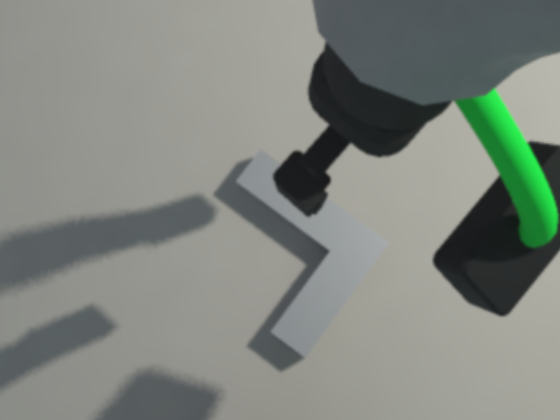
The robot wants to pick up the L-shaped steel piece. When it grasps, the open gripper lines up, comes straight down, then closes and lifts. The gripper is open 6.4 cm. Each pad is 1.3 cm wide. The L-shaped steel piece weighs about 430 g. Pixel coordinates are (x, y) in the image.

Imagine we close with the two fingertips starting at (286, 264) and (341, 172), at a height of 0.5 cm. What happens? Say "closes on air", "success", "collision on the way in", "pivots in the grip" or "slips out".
success
